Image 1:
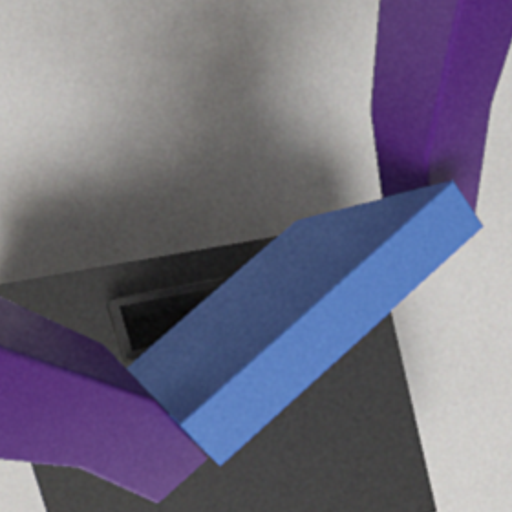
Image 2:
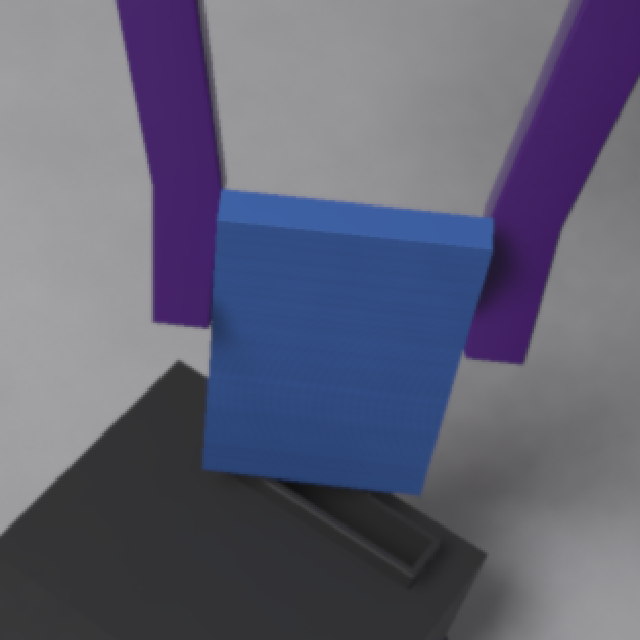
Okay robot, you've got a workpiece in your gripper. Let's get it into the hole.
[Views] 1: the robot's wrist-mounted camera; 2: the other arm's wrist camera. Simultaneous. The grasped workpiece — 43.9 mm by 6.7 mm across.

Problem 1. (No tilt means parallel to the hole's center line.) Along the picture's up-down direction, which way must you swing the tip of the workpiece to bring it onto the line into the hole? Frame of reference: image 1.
Downward

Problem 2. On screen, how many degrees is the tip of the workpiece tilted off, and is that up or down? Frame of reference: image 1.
8°, up

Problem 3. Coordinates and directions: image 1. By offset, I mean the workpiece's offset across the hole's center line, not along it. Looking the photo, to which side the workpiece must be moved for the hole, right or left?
Right

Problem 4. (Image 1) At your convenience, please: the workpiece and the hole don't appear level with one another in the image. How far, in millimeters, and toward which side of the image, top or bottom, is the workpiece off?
Toward the bottom, 1 mm

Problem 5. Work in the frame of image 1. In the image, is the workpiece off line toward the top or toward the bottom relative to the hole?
Toward the bottom

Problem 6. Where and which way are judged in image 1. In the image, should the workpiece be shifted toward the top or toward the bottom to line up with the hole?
Toward the top

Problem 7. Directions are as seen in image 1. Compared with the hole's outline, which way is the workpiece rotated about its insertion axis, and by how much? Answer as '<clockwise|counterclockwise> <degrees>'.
counterclockwise 29

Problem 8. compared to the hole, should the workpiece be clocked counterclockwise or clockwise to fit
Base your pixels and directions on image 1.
clockwise

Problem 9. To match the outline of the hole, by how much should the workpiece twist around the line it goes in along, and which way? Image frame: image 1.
Clockwise, 29°.
